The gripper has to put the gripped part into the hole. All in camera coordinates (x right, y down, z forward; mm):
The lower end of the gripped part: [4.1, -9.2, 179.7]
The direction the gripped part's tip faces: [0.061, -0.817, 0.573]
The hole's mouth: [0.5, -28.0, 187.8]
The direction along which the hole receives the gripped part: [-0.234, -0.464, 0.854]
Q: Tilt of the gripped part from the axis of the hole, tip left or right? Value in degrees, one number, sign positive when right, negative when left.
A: 16
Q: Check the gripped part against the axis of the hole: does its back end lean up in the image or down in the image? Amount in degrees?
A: Down, 26 deg
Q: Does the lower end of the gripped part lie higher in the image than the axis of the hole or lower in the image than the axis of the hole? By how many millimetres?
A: Lower, 12.6 mm
